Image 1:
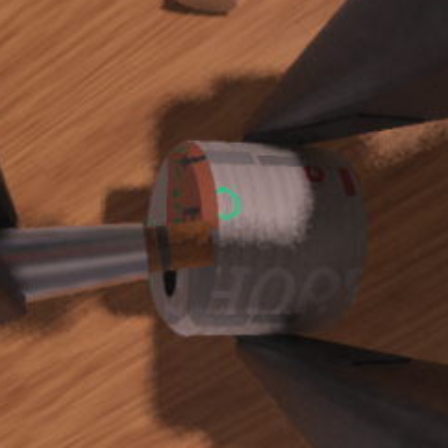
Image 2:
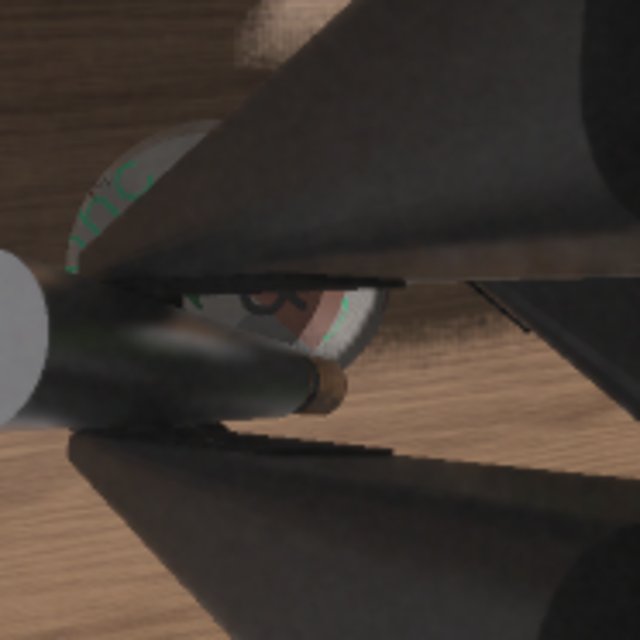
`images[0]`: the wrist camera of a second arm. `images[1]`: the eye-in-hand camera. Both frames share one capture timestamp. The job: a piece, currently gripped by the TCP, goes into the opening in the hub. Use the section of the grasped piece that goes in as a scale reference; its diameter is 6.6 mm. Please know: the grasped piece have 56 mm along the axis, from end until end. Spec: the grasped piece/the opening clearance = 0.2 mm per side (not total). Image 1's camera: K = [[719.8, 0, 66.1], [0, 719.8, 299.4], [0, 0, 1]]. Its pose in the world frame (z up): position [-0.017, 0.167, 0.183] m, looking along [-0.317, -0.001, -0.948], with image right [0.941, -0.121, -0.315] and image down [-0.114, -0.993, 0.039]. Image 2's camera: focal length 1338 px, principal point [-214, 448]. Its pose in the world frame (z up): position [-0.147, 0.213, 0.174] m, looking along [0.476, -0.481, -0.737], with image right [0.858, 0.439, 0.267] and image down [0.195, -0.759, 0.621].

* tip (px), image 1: [210, 242]
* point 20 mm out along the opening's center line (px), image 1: [55, 276]
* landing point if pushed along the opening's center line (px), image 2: [322, 386]
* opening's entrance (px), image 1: [169, 276]
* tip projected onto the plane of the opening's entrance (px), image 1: [216, 242]

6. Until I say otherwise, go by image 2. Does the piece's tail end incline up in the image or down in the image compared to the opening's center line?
up

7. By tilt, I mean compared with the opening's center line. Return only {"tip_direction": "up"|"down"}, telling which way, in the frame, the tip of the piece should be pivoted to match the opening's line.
{"tip_direction": "up"}
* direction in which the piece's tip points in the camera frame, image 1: [0.99, -0.12, -0.08]

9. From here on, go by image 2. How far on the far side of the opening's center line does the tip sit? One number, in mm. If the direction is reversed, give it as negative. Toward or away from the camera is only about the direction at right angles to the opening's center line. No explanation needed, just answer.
-20

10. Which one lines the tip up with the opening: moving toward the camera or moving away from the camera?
away
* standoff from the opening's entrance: 1 mm
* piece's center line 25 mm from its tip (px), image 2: [188, 369]

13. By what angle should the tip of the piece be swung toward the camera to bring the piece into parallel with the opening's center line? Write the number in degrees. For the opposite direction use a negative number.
-16
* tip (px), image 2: [319, 386]
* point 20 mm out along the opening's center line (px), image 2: [89, 291]
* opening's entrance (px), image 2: [153, 300]
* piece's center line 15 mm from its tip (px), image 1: [106, 255]
